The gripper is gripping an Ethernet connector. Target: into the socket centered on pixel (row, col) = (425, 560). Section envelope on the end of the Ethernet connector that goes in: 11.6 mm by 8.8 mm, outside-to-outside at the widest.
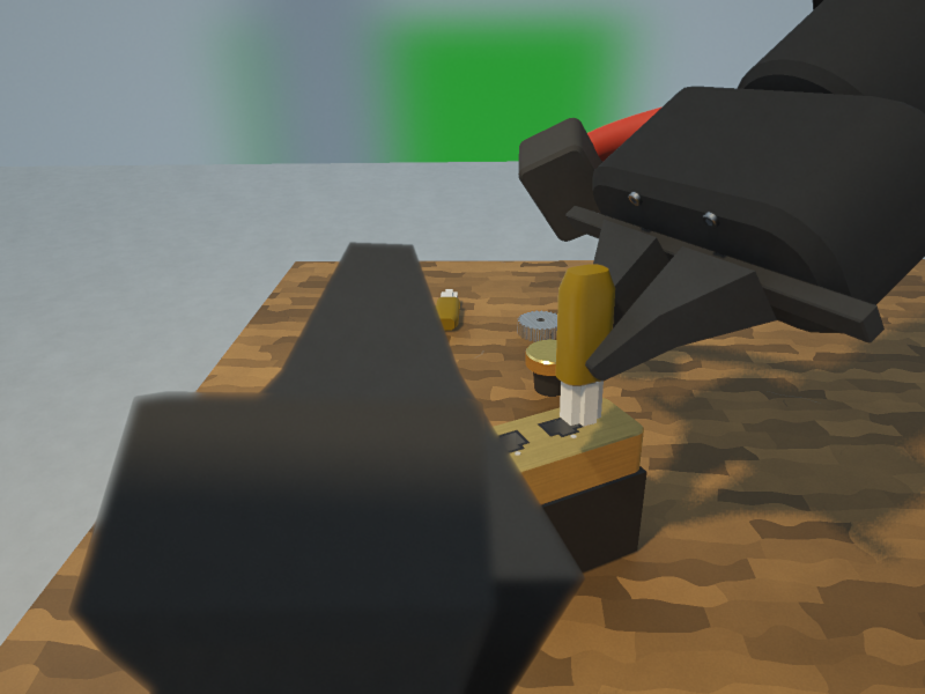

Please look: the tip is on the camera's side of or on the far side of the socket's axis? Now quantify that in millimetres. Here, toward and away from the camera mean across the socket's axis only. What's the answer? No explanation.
24.0 mm to the camera's side
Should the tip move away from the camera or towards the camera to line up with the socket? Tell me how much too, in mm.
24.0 mm away
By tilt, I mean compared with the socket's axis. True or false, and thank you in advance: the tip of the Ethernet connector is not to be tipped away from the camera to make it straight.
False
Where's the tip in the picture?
(580, 417)
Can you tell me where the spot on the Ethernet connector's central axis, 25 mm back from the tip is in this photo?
(583, 347)
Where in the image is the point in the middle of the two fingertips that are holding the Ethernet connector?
(577, 363)
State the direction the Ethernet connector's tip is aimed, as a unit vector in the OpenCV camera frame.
[0.02, 0.91, 0.40]
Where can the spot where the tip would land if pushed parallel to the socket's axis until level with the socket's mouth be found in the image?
(577, 465)
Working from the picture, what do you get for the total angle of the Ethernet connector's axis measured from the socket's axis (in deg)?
3
